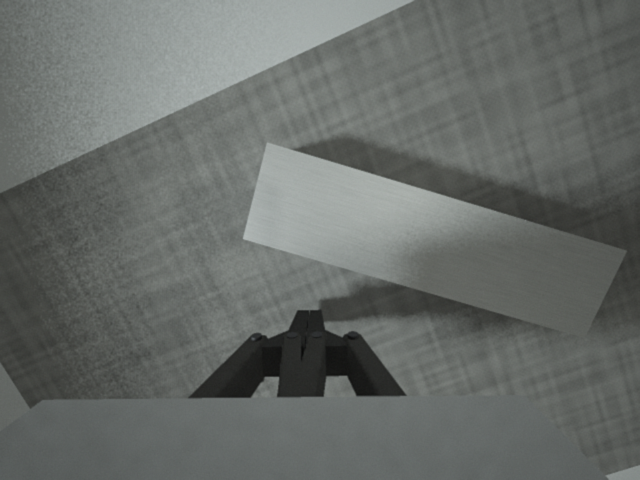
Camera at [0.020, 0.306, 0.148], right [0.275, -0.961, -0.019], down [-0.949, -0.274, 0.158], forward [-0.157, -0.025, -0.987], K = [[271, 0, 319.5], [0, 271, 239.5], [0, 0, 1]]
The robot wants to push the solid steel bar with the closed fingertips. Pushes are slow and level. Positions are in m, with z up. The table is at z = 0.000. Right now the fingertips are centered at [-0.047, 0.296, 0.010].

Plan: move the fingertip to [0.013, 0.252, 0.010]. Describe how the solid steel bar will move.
It slides along with almost no turn.

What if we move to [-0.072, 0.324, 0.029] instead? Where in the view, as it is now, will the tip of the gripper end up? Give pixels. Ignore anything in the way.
[236, 371]
